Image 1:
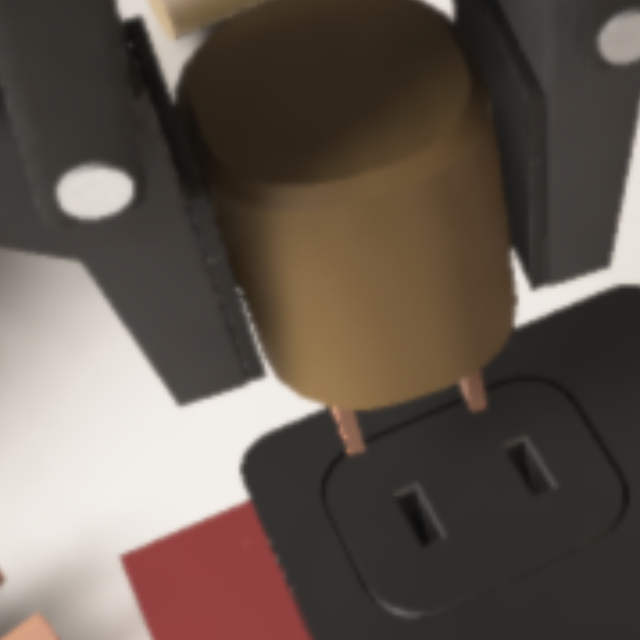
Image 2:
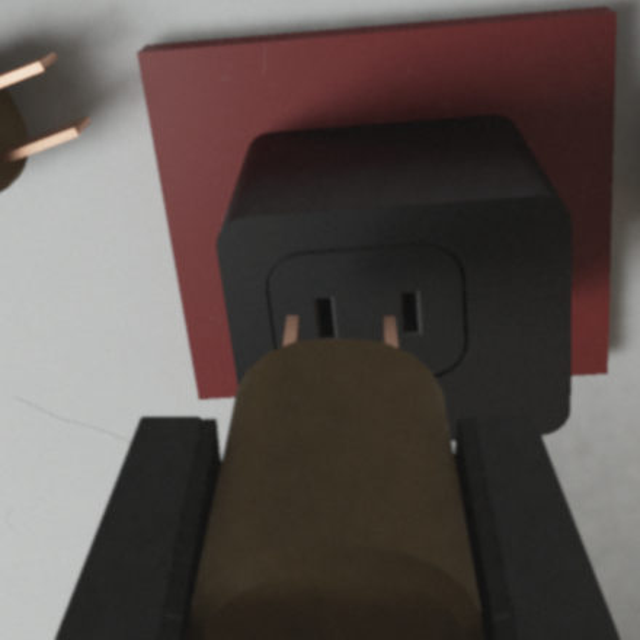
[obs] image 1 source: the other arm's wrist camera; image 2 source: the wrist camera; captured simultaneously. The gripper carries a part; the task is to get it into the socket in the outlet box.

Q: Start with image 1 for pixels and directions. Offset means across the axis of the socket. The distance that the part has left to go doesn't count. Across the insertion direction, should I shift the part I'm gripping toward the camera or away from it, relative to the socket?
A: I should shift it toward the camera.
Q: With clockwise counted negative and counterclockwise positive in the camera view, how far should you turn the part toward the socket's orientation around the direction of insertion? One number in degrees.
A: +5°
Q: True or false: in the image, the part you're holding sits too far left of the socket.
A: True
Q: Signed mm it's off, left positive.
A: 4.6 mm
